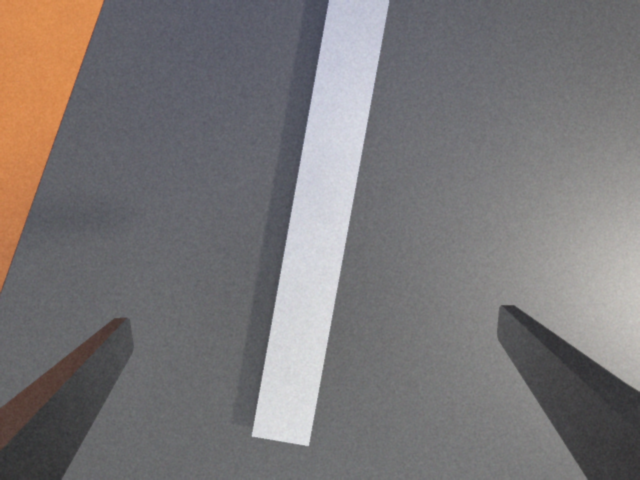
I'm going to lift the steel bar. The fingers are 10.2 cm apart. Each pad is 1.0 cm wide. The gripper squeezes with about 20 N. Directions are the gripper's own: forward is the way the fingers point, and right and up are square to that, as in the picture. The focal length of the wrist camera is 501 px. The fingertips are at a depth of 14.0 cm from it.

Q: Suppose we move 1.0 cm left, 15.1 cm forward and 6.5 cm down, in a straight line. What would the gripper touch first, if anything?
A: The table
